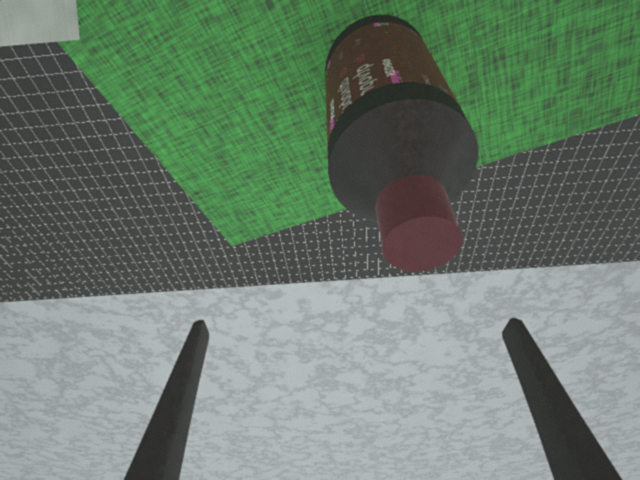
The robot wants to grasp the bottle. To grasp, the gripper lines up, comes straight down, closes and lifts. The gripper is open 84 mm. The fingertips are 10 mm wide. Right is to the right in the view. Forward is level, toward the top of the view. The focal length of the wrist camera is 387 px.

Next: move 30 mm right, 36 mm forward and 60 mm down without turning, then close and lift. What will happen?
The fingers miss it, and close on air.

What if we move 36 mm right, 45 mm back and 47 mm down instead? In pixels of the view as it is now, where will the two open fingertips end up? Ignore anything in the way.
(329, 290) and (515, 289)

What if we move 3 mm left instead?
(196, 327) and (495, 325)
